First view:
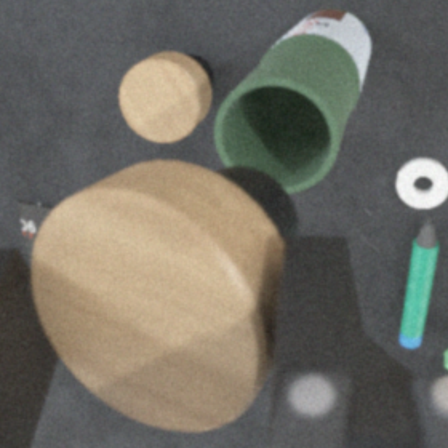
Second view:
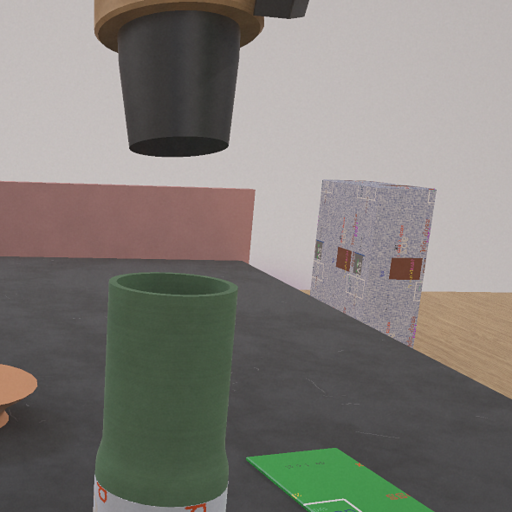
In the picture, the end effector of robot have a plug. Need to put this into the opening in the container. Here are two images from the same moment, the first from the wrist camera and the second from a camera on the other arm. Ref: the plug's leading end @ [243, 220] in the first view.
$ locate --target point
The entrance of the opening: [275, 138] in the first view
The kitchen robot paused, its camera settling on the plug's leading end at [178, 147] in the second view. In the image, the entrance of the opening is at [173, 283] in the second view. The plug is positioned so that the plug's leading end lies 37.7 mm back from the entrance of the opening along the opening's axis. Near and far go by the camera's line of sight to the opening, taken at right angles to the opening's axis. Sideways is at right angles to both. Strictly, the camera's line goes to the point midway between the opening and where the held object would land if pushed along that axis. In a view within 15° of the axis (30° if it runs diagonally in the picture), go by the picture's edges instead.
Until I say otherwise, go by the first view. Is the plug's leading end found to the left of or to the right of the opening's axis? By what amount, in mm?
3.0 mm right
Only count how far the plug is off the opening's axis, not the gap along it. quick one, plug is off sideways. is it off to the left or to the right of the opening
to the right
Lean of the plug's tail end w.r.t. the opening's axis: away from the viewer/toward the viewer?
Toward
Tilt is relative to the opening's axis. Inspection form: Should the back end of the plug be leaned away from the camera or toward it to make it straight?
The back end should be leaned 6° away from the camera.
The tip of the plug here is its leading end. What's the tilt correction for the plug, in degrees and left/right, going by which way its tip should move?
11° left
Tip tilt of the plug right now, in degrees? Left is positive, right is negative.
-11°
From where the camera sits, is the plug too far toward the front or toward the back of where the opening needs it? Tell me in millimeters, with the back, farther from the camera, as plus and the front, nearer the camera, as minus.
+4.1 mm
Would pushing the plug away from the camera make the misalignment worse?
Yes
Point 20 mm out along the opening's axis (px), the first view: [258, 168]
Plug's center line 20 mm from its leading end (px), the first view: [205, 256]
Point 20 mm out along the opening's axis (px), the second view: [177, 212]
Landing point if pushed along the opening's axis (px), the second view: [170, 286]
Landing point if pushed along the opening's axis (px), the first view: [277, 154]
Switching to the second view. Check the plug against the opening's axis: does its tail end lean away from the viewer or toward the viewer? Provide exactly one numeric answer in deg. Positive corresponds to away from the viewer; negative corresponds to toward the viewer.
12
